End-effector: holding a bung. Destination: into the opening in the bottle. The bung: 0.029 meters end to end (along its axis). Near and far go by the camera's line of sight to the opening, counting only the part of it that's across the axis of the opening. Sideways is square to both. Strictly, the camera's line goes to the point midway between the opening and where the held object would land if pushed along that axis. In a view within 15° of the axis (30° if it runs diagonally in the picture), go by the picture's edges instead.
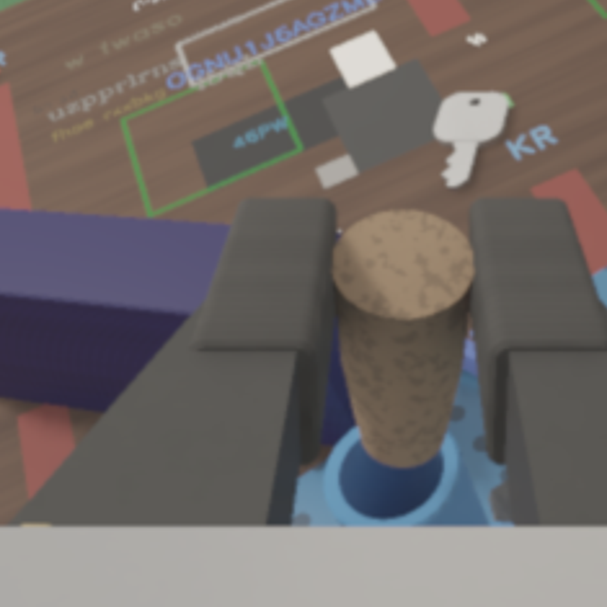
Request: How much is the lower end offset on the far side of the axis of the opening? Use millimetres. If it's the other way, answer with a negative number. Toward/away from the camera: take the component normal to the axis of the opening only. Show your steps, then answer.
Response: Lower end at [402, 429], opening at [391, 470]
Gap along the axis ≈ 9.0 mm
Pushed straight in, it lands at [421, 470]
Its miss has a component of 13.6 px toward the camera
Scale that way ≈ 7.08 px/mm
Offset = 13.6 / 7.08 = 1.9 mm
Answer: -1.9

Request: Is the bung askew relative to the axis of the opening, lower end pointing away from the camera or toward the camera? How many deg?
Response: 6 deg away

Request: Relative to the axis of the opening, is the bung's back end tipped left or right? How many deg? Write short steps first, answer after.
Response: Lower end at [402, 429]
20 mm back along its center line: [402, 320]
If it were straight, that would be at [354, 324]
The difference has a component of 45.1 px right
At about 9.91 px/mm, that's 45.1 / 9.91 = 4.6 mm
Its back end leans asin(4.6 / 20) = 13° that way, so its lower end points left
Answer: 13 deg right
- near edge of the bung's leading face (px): [418, 464]
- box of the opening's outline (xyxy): [338, 423, 444, 519]
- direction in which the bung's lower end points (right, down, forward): [0.00, 0.67, 0.75]
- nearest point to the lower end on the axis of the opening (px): [371, 430]
